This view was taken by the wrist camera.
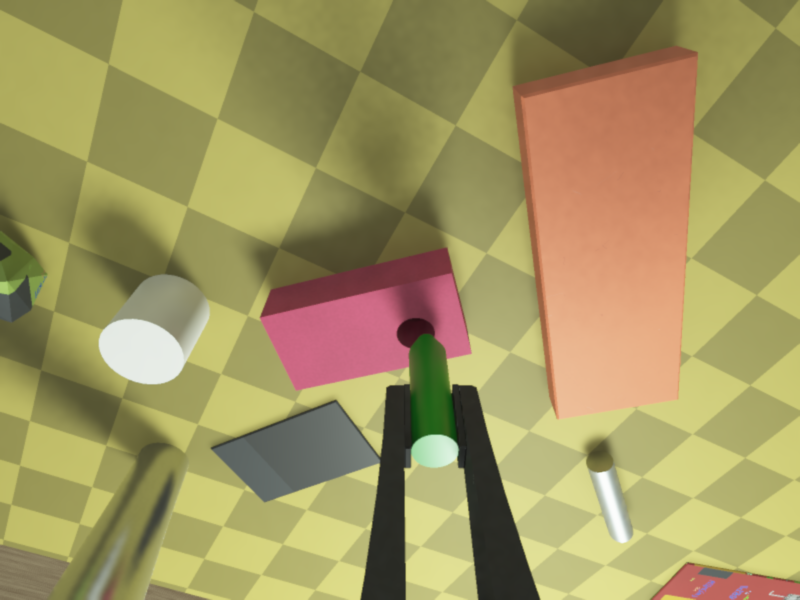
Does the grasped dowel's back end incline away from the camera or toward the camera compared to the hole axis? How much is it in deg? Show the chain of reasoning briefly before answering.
If it were straight, the grasped dowel would be seen about 37° from end-on
It's seen about 37° from end-on
Its back end leans 37 - 37 = 0°
So: 0 deg

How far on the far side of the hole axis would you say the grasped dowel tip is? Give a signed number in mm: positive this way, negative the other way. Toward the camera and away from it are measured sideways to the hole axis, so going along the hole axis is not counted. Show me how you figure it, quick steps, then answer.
Tip at [426, 340], hole at [415, 333]
Gap along the axis ≈ 0.2 mm
Pushed straight in, it lands at [426, 340]
Its miss has a component of 7.3 px away from the camera
Scale that way ≈ 2.88 px/mm
Offset = 7.3 / 2.88 = 2.5 mm
So: 2.5

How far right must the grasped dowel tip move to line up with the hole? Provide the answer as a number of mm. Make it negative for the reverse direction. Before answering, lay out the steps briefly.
Tip at [426, 340], hole at [415, 333]
Gap along the axis ≈ 0.2 mm
Pushed straight in, it lands at [426, 340]
Its miss has a component of 10.2 px right
Scale that way ≈ 3.58 px/mm
Offset = 10.2 / 3.58 = 2.8 mm
So: -2.8

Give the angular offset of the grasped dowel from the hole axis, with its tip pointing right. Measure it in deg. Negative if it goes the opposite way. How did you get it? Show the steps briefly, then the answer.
Tip at [426, 340]
30 mm back along its center line: [432, 417]
If it were straight, that would be at [431, 418]
The difference has a component of 0.6 px right
At about 4.31 px/mm, that's 0.6 / 4.31 = 0.1 mm
Its back end leans asin(0.1 / 30) = 0° that way
So: 0
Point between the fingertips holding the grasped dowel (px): [430, 393]
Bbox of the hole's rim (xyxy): [396, 318, 434, 348]
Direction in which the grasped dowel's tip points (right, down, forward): [0.00, -0.53, 0.85]
